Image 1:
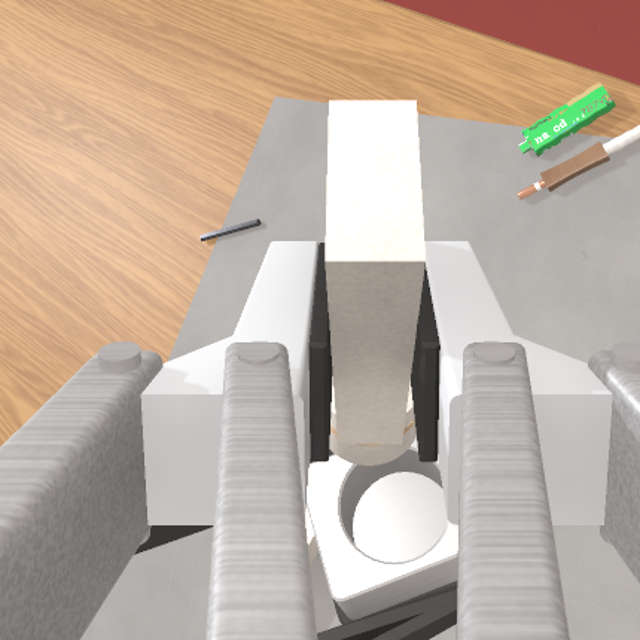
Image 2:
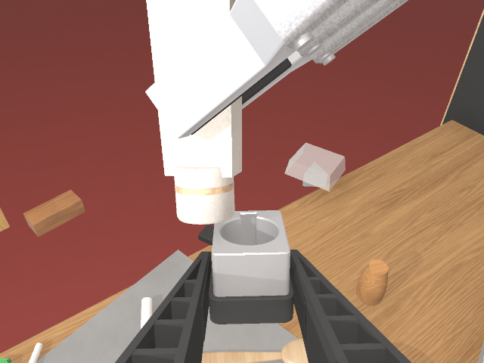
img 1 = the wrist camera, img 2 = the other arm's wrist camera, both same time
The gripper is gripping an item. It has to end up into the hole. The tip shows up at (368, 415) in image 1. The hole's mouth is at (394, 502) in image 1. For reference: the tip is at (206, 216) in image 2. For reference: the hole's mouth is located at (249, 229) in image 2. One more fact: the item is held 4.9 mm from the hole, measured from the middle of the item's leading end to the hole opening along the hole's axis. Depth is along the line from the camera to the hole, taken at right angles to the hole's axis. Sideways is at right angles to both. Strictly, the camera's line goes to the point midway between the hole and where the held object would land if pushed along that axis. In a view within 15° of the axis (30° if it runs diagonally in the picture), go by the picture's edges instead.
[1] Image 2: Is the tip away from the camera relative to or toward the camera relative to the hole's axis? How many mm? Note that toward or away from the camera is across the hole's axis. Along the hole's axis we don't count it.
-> away, 1.0 mm

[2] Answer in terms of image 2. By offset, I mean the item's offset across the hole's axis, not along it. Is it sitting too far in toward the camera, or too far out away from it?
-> Too far out away from it

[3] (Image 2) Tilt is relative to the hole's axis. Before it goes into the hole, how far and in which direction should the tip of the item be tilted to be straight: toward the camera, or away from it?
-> 10° away from the camera

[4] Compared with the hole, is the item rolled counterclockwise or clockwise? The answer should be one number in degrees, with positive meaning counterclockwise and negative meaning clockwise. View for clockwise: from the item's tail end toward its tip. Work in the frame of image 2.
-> -17

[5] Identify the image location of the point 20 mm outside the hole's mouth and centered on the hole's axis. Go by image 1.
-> (377, 463)

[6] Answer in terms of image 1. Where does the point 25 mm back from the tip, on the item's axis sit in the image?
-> (370, 345)

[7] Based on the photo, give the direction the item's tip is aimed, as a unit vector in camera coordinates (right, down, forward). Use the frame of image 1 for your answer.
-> [0.00, 0.67, 0.74]

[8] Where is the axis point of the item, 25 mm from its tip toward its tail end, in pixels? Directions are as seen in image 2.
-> (201, 136)

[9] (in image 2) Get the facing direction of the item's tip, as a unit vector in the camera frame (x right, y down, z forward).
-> [0.03, 0.98, 0.20]

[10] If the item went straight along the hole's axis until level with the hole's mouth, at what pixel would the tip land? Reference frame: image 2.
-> (206, 229)

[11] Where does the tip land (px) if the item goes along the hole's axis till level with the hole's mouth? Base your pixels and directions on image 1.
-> (372, 426)
